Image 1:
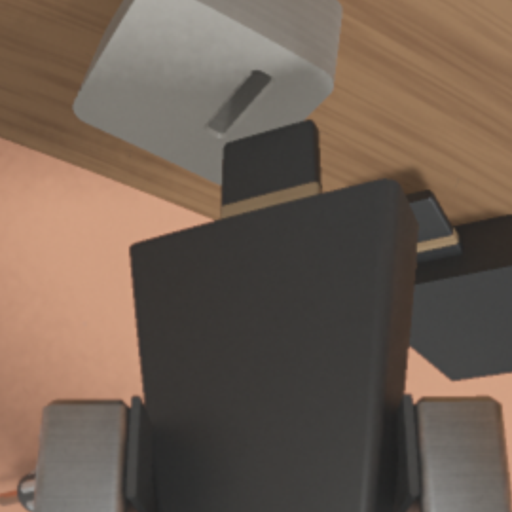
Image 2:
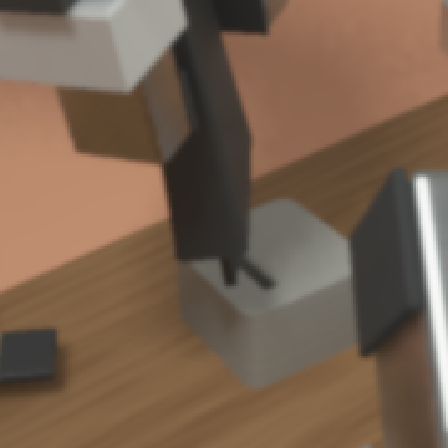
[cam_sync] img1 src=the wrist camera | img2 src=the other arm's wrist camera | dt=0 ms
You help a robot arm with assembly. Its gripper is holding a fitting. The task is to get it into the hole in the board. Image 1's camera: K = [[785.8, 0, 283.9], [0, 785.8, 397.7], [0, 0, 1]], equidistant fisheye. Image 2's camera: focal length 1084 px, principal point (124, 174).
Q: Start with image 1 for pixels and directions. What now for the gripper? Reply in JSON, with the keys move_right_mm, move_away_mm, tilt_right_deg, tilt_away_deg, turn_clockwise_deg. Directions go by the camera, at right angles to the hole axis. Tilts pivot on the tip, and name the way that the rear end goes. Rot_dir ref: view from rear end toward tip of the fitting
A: {"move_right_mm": -7.4, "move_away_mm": -0.5, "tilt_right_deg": -8, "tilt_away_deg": -3, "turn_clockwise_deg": -35}
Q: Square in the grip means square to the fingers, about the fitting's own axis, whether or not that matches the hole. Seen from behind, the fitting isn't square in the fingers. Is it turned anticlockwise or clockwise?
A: anticlockwise
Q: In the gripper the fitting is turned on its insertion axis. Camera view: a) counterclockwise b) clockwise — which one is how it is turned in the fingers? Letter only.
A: a
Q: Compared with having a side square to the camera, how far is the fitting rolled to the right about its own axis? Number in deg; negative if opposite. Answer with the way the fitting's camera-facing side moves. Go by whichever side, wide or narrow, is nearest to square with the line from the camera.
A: -23
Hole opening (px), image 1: (238, 105)
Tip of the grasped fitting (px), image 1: (270, 135)
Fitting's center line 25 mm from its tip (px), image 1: (270, 242)
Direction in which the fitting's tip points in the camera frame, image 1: [-0.01, -0.93, 0.37]
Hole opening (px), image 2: (250, 267)
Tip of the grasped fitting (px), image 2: (232, 262)
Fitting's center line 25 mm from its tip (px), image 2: (215, 188)
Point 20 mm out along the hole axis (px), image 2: (247, 206)
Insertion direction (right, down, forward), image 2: [0.10, 0.85, 0.52]
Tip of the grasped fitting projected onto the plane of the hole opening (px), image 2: (233, 281)
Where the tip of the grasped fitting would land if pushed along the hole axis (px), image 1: (274, 114)
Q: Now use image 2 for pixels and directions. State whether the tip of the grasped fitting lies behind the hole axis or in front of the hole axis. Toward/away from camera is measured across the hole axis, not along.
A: In front
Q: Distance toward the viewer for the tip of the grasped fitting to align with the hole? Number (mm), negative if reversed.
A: -6
